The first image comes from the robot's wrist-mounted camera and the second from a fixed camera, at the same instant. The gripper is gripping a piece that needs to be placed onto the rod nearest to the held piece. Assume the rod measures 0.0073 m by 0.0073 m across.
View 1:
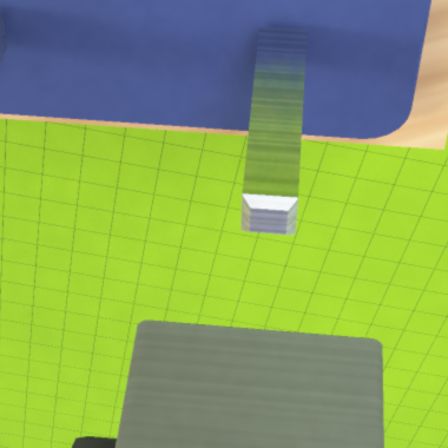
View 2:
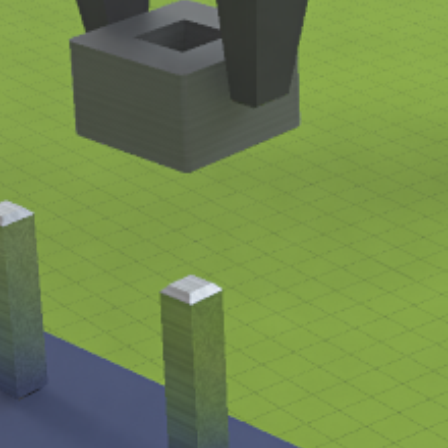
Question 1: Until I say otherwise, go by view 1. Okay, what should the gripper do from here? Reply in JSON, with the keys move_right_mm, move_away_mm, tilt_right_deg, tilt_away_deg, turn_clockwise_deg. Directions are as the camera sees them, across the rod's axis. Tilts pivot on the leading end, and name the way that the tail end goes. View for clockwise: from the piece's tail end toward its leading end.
{"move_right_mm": -0.1, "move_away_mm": 1.0, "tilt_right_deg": 0, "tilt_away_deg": 0, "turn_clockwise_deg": 0}
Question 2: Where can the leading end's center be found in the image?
(255, 394)
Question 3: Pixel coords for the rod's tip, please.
(268, 221)
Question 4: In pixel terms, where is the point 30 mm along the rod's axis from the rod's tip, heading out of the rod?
(252, 426)
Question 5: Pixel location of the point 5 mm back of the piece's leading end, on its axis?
(252, 434)
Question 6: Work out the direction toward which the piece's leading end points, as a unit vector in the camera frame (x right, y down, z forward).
[0.09, -0.70, 0.71]
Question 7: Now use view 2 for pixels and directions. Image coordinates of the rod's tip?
(190, 283)
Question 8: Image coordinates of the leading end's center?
(188, 130)
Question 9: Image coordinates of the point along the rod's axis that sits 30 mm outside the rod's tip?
(182, 111)
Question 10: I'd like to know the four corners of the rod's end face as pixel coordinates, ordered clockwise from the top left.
(169, 284), (190, 274), (211, 283), (190, 293)
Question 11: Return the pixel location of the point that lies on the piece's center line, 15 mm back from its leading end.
(183, 40)
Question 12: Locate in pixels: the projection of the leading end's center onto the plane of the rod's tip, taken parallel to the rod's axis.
(195, 281)
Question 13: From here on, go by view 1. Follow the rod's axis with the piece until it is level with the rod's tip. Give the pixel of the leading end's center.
(269, 216)
